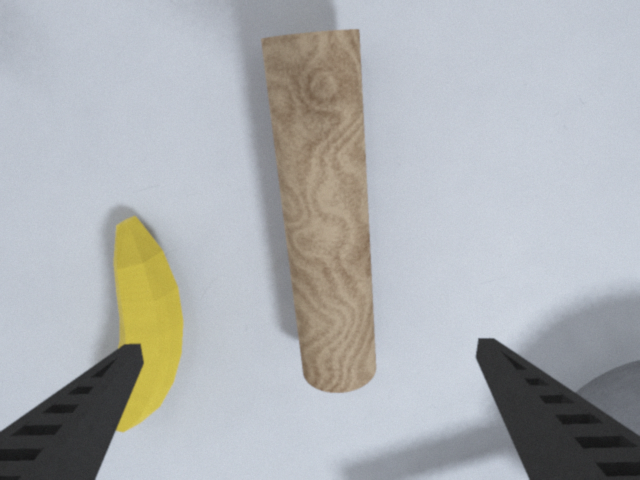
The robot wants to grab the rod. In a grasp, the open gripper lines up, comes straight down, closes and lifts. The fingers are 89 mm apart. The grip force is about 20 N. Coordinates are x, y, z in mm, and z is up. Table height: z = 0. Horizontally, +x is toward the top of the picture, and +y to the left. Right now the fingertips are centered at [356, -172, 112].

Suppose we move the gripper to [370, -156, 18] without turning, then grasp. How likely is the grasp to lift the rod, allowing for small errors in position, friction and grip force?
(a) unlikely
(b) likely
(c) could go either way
b
